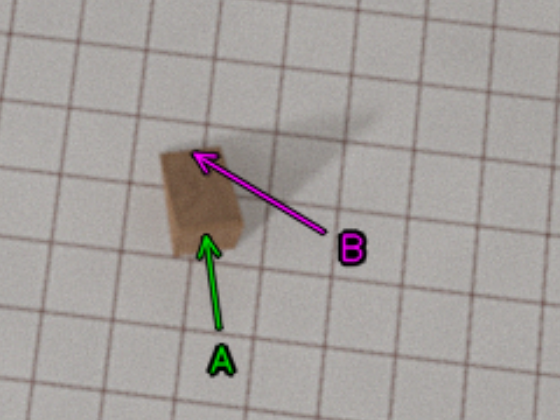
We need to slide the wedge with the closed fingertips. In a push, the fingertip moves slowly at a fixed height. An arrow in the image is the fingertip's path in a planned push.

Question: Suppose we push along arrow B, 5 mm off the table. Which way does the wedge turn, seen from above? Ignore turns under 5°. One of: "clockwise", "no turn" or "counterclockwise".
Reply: counterclockwise
